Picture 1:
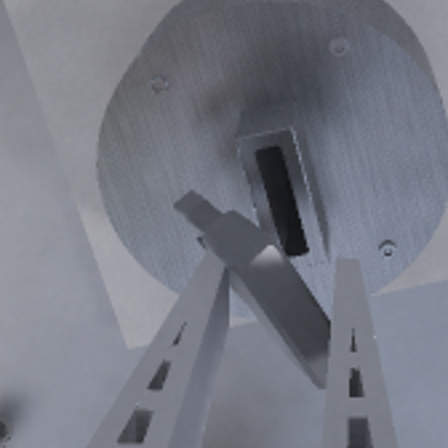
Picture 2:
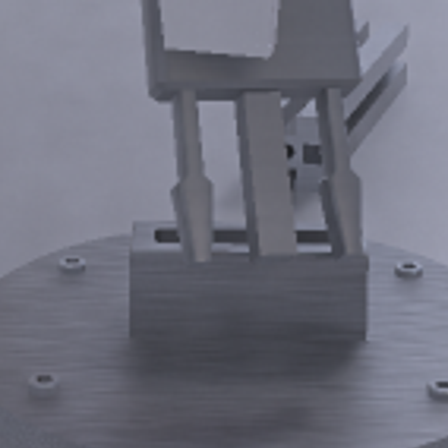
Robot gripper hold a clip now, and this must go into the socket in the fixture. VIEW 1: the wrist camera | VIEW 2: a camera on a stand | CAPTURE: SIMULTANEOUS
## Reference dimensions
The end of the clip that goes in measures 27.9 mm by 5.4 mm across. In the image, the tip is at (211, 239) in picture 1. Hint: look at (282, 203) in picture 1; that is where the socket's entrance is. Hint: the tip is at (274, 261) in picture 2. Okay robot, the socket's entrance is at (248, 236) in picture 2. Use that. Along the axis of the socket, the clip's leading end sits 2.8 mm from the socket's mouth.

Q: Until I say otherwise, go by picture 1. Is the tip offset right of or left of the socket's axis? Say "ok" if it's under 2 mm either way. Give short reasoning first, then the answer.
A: Tip at (211, 239), socket at (282, 203)
Gap along the axis ≈ 2.8 mm
Pushed straight in, it lands at (213, 231)
Its miss has a component of 62.5 px left
Scale that way ≈ 4.45 px/mm
Offset = 62.5 / 4.45 = 14.0 mm
Answer: Left
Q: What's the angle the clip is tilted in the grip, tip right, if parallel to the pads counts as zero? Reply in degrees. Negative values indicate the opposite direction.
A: -32
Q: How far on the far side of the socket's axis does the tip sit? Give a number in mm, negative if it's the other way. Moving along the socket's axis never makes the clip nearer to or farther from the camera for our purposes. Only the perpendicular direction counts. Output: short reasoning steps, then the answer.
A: Picture 1: tip at (211, 239), socket at (282, 203)
Picture 2: tip at (274, 261), socket at (248, 236)
Let g be the gap along the axis, d the offset away from picture 1's camera, and s the offset to the right in picture 1
s ≈ -14.0 mm
In picture 1 it looks 8.9 mm out along the axis: 0.54 g + 0.84 d + 0.06 s = 8.9
In picture 2 it looks -3.4 mm out along the axis: 0.93 g - 0.14 d + 0.33 s = -3.4
Solving: g = 2.8 mm, d = 9.8 mm
Answer: +9.8
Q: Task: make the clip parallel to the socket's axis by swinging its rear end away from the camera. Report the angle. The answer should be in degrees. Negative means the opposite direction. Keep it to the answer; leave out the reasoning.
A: +20
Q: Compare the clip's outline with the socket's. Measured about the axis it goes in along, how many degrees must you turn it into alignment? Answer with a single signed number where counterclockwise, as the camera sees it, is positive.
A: -16 degrees
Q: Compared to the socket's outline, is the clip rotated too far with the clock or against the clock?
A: against
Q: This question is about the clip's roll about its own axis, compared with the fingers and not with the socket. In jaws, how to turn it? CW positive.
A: +36°
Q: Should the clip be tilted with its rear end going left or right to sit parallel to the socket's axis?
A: Left
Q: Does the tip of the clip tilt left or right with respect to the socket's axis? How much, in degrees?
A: Left, 26°
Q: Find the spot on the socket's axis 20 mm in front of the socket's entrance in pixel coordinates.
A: (276, 259)
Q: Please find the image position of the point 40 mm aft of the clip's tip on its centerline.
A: (291, 310)
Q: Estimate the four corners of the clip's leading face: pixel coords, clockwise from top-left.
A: (171, 205), (192, 188), (249, 271), (230, 288)
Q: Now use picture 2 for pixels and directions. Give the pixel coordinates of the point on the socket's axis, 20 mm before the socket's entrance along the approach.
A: (249, 110)
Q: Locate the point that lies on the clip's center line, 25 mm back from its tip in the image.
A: (256, 91)
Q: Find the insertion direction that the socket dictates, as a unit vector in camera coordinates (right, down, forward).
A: [-0.01, 0.99, 0.16]
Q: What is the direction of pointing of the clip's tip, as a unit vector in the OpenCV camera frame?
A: [0.09, 0.92, -0.39]
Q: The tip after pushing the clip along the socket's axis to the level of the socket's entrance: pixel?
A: (273, 280)
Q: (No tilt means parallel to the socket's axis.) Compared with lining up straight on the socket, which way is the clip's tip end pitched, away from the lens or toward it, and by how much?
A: Toward the lens, 32°
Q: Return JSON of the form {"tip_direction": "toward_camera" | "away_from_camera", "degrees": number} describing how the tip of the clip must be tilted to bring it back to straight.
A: {"tip_direction": "away_from_camera", "degrees": 32}
